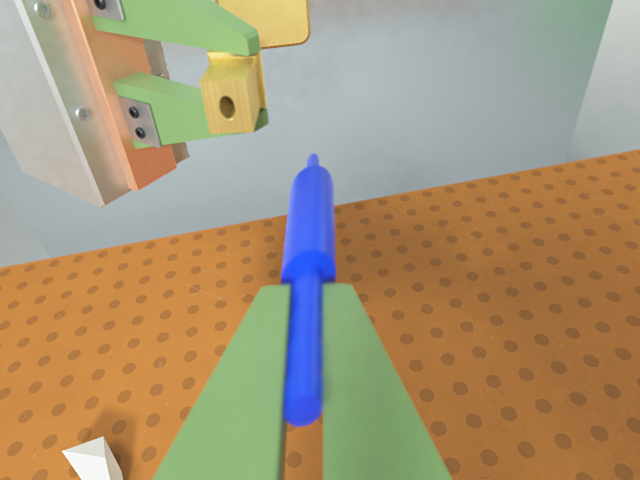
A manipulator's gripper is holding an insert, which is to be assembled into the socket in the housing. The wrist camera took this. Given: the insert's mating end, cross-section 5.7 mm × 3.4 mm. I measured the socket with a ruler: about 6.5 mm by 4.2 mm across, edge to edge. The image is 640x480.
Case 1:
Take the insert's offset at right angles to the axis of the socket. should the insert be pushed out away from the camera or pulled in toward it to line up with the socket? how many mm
pulled in toward the camera, 9 mm
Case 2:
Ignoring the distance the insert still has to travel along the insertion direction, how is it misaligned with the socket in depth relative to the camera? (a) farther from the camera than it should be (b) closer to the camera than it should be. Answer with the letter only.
a
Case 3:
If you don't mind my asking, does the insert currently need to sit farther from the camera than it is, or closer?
closer
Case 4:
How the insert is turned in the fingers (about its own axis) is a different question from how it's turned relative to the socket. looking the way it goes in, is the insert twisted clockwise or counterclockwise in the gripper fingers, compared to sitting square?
clockwise
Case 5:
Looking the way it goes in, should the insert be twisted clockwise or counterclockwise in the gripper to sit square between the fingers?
It should be twisted counterclockwise in the gripper.
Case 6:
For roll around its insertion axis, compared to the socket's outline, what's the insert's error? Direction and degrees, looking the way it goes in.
Clockwise 16°
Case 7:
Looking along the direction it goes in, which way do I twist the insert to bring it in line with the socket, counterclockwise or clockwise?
Twist it 16° counterclockwise.
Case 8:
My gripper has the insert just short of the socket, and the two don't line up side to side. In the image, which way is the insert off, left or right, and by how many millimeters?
Right, 26 mm
